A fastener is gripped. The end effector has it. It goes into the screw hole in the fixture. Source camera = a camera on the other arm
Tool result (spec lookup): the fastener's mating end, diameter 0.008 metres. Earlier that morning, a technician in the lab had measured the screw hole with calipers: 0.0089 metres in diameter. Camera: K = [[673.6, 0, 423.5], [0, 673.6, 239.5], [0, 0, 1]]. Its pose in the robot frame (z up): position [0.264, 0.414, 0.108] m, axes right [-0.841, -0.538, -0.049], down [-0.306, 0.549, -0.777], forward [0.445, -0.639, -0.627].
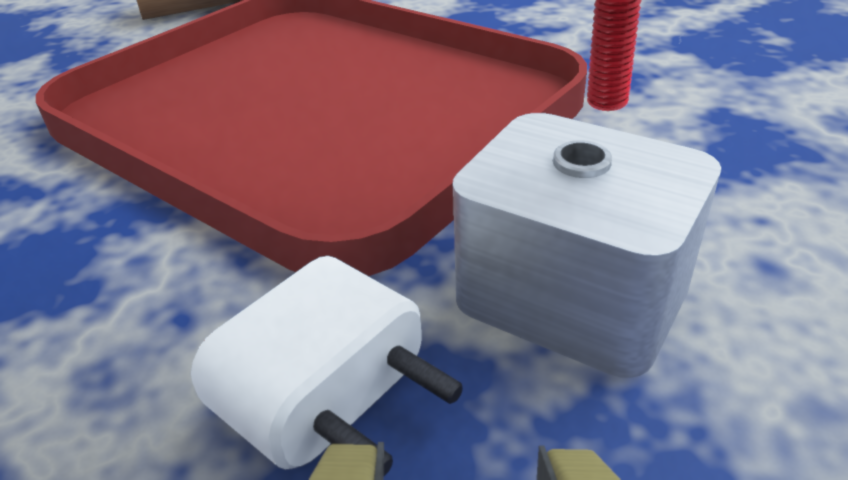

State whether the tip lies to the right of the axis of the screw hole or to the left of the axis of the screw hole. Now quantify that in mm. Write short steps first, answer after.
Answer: Tip at (607, 101), screw hole at (582, 153)
Gap along the axis ≈ 11.3 mm
Pushed straight in, it lands at (600, 151)
Its miss has a component of 17.4 px to the right
Scale that way ≈ 5.05 px/mm
Offset = 17.4 / 5.05 = 3.4 mm
Answer: 3.4 mm right

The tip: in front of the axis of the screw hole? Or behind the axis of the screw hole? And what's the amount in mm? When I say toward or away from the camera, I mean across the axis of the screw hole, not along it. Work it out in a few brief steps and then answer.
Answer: Tip at (607, 101), screw hole at (582, 153)
Gap along the axis ≈ 11.3 mm
Pushed straight in, it lands at (600, 151)
Its miss has a component of 3.9 px away from the viewer
Scale that way ≈ 2.58 px/mm
Offset = 3.9 / 2.58 = 1.5 mm
Answer: 1.5 mm behind

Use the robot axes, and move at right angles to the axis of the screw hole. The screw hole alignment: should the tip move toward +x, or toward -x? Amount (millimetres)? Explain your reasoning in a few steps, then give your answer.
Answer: Move to the right ≈ -3.4 mm, along [-0.95, -0.31, 0.00]
Move away from the viewer ≈ -1.5 mm, along [0.31, -0.95, 0.00]
x: -3.4 × -0.95 + -1.5 × 0.31 = 2.8 mm
Answer: 2.8 mm +x

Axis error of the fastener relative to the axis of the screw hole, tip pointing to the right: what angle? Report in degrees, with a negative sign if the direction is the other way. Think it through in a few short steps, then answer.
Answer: Tip at (607, 101)
10 mm back along its center line: (612, 53)
If it were straight, that would be at (613, 51)
The difference has a component of 1.5 px to the left
At about 5.63 px/mm, that's 1.5 / 5.63 = 0.3 mm
Its tail end leans asin(0.3 / 10) = 2° that way, so its tip points to the right
Answer: 2

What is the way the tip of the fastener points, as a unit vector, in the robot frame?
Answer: [0.00, -0.07, -1.00]

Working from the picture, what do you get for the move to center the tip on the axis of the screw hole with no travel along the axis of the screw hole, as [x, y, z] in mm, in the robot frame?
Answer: [2.8, 2.5, 0.0]

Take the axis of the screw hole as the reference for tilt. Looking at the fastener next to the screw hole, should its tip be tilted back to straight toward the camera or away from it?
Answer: Its tip should be tilted back toward the camera.

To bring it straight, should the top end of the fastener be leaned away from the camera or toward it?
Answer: Lean it 4 degrees away from the camera.

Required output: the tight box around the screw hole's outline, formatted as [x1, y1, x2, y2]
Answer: [560, 142, 605, 165]

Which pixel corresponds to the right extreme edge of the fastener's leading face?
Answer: (627, 102)

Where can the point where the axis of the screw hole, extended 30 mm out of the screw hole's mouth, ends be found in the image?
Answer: (599, 6)

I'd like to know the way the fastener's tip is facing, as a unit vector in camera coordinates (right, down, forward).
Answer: [0.09, 0.74, 0.67]
